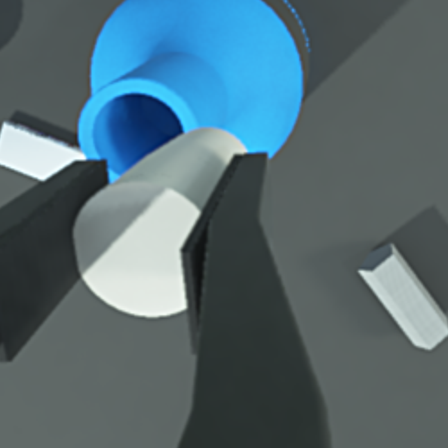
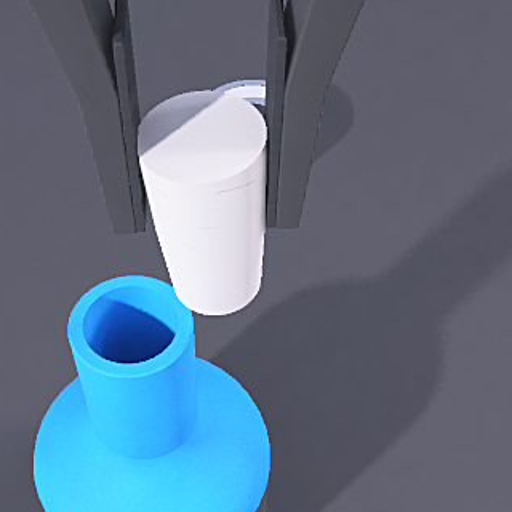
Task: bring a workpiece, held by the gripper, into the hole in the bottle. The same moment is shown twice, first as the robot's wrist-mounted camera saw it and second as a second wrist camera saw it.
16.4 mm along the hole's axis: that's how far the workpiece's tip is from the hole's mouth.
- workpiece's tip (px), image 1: (209, 168)
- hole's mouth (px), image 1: (138, 137)
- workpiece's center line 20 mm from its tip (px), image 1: (177, 208)
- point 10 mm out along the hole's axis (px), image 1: (124, 151)
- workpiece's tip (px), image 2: (217, 279)
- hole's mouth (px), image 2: (130, 323)
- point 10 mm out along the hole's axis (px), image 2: (125, 294)
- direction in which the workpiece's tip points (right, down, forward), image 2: [0.08, 0.51, 0.86]
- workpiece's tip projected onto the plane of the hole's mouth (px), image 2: (218, 329)
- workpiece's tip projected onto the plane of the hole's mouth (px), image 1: (224, 144)
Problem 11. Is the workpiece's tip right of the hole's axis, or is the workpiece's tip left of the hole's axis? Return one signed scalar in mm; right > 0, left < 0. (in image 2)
17.9
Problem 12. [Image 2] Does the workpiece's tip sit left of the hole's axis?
no
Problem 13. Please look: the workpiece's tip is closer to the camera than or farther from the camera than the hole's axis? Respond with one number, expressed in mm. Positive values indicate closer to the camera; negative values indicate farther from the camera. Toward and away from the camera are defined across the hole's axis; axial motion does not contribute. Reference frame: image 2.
3.5
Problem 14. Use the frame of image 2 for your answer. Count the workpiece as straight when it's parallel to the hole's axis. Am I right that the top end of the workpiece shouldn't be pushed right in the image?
No
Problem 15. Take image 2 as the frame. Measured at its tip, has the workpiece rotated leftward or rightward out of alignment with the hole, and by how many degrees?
Rightward, 3°
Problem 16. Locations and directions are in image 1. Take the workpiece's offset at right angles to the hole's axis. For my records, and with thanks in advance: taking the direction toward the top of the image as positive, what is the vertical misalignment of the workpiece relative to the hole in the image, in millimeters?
-1.5 mm
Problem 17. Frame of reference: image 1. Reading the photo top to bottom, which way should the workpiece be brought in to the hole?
Toward the top
